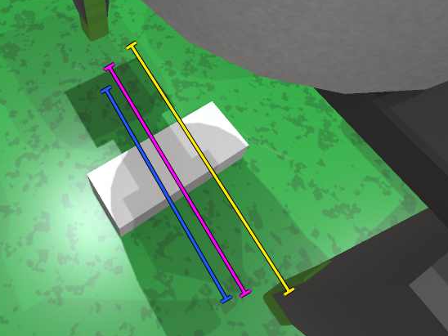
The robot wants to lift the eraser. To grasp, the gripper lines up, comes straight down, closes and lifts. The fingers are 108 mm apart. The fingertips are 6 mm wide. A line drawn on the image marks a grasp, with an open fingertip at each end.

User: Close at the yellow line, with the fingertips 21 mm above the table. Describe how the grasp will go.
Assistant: The fingers miss it, and close on air.
